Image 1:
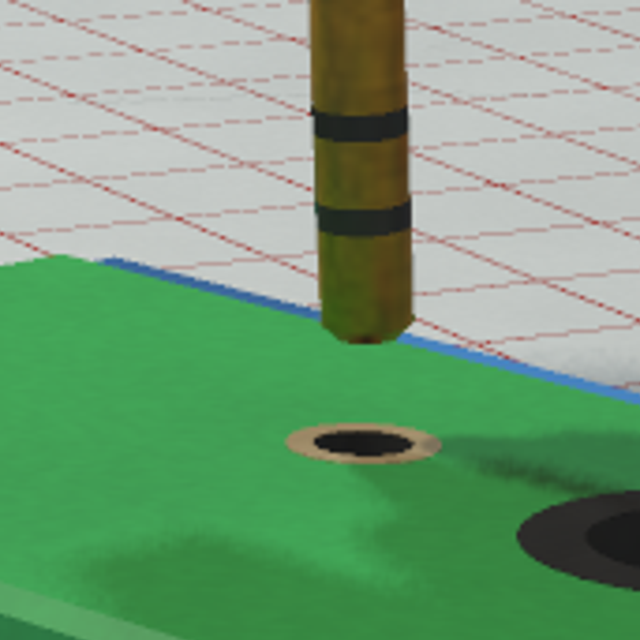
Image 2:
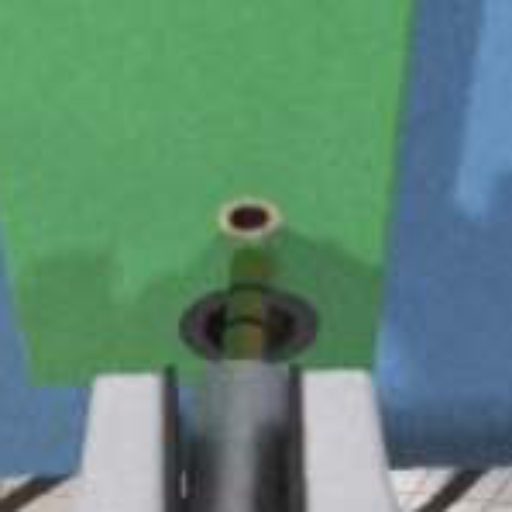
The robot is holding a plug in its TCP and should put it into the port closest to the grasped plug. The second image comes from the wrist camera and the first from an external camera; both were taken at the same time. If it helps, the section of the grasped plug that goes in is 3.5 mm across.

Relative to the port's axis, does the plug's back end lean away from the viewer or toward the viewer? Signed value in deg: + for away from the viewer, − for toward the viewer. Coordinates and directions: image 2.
0

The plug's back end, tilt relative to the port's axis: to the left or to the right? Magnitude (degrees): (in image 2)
4° left
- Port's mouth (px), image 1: [363, 444]
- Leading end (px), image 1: [367, 335]
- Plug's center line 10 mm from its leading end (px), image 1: [358, 68]
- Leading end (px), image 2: [250, 254]
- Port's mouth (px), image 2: [248, 217]
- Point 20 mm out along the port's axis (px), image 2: [253, 406]
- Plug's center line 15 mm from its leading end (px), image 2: [242, 397]
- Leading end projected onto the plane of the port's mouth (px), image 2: [249, 217]
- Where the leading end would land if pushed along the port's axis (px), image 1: [365, 444]

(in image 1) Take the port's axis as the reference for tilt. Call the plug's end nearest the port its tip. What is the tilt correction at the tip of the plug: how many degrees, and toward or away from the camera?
3° toward the camera

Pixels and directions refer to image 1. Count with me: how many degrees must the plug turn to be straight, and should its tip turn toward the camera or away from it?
3 degrees, toward the camera.
